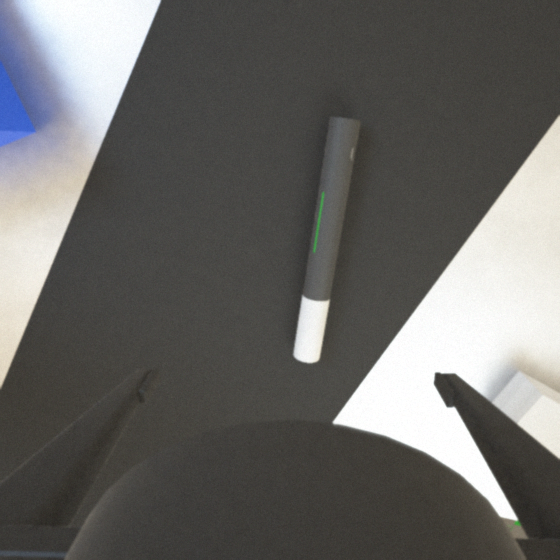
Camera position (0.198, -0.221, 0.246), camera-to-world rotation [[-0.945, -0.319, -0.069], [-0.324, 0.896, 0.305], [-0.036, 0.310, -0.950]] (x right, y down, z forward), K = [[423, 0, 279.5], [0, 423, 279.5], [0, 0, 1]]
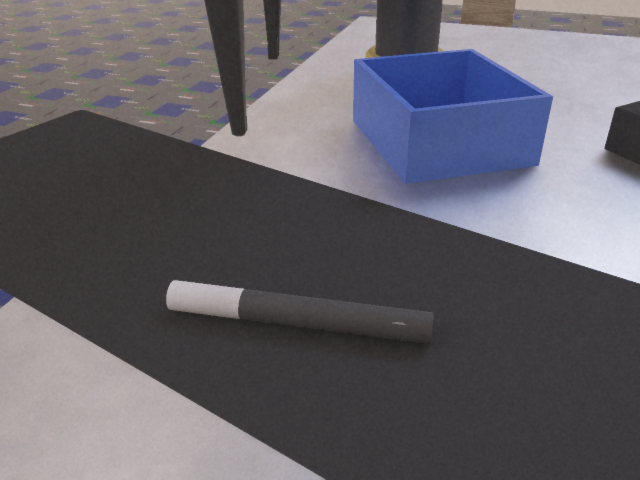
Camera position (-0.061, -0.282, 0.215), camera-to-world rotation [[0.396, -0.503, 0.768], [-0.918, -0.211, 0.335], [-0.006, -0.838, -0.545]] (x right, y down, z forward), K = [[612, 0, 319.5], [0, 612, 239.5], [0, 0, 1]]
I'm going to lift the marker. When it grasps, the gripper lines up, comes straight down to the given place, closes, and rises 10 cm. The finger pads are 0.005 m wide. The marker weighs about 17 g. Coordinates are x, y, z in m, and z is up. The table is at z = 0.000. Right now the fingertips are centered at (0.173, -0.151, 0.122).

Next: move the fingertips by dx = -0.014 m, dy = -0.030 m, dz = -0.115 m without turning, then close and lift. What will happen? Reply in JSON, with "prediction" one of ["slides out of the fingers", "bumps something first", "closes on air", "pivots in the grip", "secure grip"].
{"prediction": "secure grip"}

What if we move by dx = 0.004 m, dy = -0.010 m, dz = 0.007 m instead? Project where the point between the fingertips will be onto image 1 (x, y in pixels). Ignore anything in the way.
(292, 355)

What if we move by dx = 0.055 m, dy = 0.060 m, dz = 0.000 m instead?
(99, 466)

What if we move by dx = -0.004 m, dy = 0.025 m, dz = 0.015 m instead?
(280, 468)

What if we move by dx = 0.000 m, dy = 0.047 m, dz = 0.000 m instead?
(252, 481)
